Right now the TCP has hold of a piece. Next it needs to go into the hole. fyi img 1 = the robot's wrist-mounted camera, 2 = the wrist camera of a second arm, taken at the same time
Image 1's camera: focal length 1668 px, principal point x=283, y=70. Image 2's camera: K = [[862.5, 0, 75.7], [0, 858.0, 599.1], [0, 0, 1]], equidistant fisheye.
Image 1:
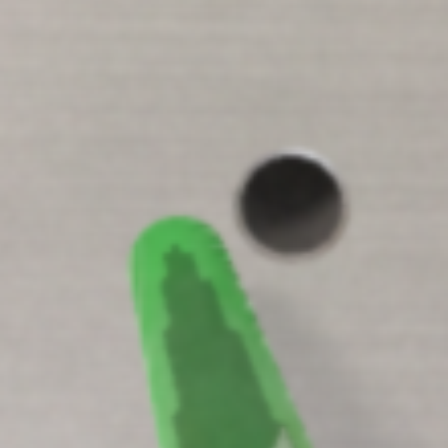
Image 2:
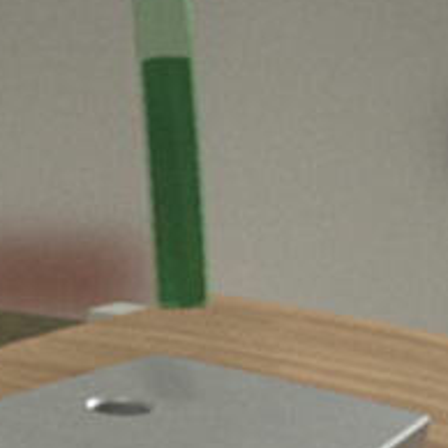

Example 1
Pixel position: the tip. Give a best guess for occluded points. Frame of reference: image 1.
x=177, y=263
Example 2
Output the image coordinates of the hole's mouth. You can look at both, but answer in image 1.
x=291, y=206
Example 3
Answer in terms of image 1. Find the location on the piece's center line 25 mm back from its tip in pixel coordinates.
x=198, y=329
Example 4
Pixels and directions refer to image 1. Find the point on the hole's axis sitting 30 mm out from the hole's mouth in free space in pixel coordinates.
x=293, y=268
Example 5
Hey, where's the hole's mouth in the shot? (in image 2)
x=120, y=405
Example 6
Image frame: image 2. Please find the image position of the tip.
x=182, y=306
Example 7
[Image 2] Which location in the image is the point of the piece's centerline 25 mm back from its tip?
x=175, y=181
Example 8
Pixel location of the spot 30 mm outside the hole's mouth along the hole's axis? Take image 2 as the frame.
x=127, y=265
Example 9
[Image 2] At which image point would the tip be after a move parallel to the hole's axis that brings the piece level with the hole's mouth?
x=174, y=416
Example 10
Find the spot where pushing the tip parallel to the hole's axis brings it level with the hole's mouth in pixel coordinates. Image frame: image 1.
x=189, y=216
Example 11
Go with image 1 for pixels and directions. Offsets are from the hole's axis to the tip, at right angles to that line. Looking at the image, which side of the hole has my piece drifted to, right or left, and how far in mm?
Left, 12.5 mm
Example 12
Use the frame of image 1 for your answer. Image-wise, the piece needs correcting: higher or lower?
Higher
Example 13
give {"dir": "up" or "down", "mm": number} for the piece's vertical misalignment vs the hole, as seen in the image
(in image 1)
{"dir": "down", "mm": 1.2}
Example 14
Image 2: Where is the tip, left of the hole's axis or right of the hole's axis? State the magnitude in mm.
11.3 mm right
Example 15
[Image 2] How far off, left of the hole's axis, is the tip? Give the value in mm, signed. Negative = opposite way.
-11.3
